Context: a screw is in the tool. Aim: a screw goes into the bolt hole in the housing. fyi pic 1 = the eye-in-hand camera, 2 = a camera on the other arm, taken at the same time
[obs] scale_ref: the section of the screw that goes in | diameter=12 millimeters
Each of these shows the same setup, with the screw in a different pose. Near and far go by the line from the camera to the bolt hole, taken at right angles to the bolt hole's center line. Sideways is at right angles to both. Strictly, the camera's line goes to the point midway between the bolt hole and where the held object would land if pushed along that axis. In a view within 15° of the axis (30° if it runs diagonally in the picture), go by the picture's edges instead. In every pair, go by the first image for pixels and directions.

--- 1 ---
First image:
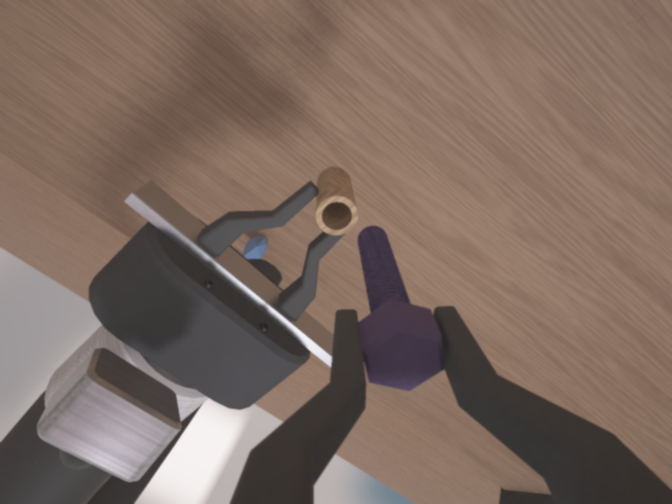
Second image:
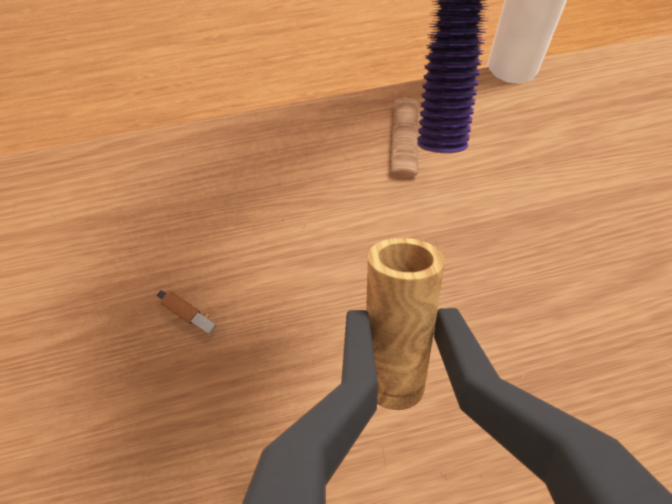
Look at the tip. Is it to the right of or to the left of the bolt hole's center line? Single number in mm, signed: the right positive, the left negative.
12.6

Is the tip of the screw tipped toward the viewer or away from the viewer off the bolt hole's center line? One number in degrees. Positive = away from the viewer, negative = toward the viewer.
0

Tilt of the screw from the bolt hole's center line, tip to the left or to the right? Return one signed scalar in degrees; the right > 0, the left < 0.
0
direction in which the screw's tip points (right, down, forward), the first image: [-0.03, -0.47, 0.88]

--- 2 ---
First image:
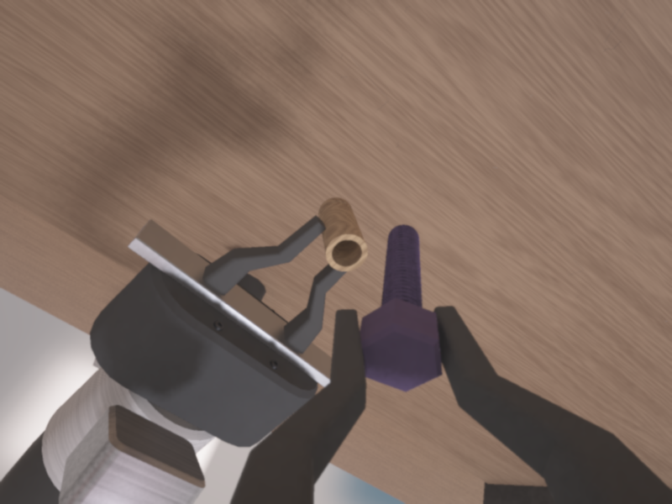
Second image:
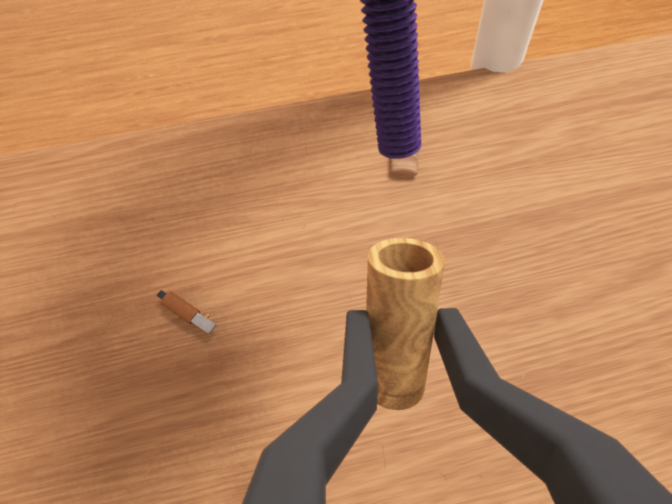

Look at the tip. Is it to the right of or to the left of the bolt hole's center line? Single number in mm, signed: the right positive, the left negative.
23.6

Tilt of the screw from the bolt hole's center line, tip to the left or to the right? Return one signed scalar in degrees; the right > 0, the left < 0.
15
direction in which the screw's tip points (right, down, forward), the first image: [0.16, -0.47, 0.87]

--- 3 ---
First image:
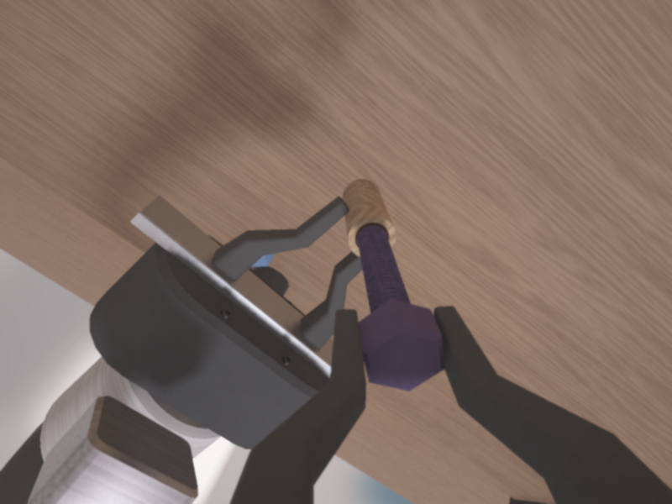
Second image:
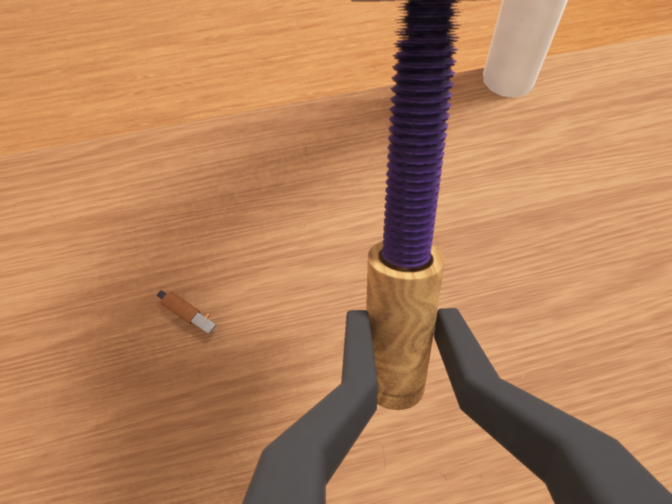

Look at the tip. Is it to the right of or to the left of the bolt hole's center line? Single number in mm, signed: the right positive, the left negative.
0.0

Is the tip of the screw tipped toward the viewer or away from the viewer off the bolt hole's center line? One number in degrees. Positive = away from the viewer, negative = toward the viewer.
0

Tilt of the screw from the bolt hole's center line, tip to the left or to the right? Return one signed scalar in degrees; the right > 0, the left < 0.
0
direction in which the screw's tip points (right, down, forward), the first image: [-0.03, -0.47, 0.88]

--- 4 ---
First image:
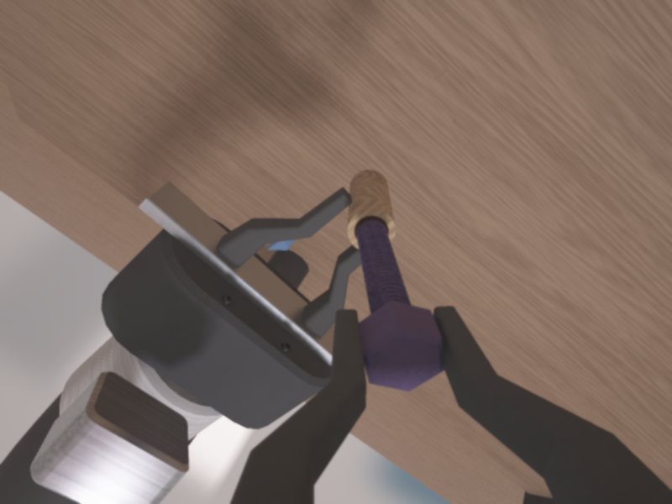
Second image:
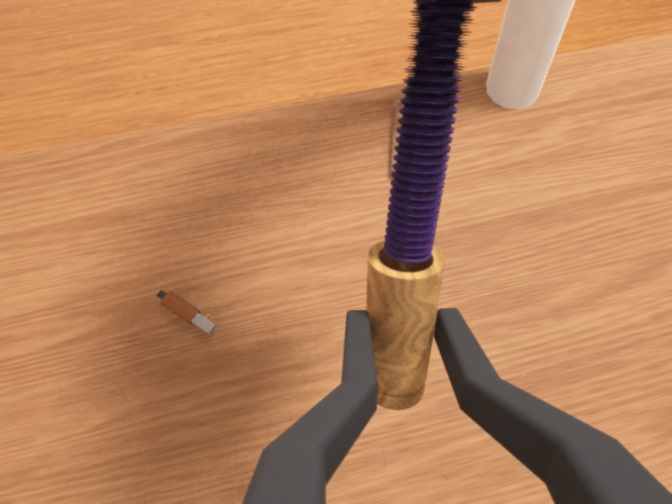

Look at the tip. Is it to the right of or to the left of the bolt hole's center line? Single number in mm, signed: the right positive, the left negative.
0.0

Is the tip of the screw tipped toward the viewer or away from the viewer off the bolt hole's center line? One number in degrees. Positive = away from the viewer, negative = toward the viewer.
-1

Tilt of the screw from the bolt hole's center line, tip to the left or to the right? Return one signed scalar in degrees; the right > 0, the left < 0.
-5
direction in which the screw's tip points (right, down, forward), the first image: [-0.04, -0.50, 0.86]

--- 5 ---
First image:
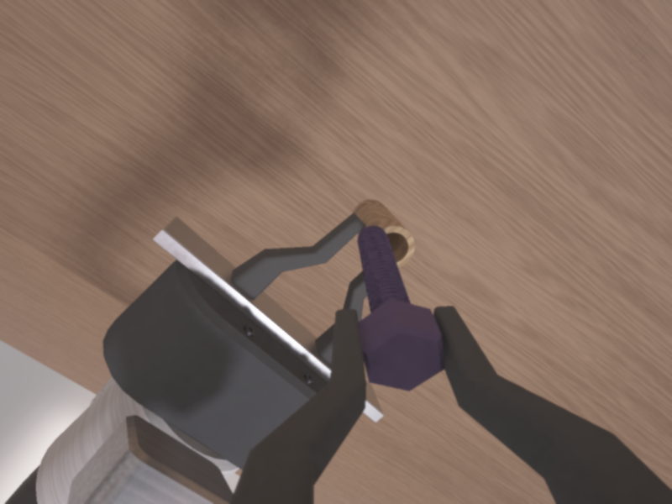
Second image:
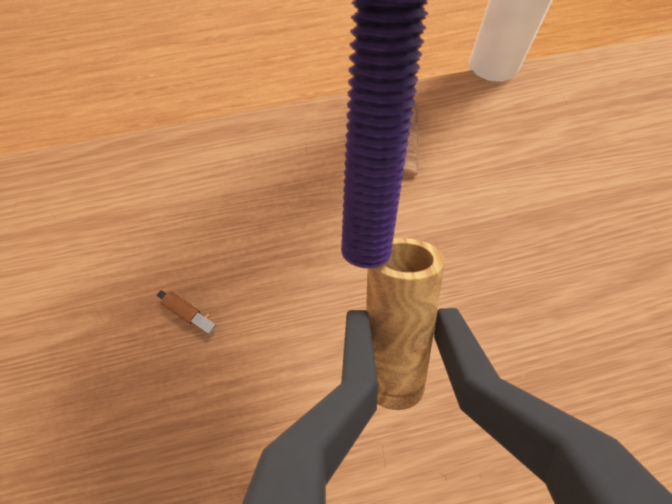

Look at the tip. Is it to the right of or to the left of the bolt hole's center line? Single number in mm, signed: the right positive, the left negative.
-9.0

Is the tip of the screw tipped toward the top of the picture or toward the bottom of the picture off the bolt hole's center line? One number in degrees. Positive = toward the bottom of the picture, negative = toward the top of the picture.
-7

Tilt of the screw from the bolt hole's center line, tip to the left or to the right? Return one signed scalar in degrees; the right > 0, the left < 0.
5
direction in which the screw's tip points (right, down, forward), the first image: [-0.03, -0.47, 0.88]
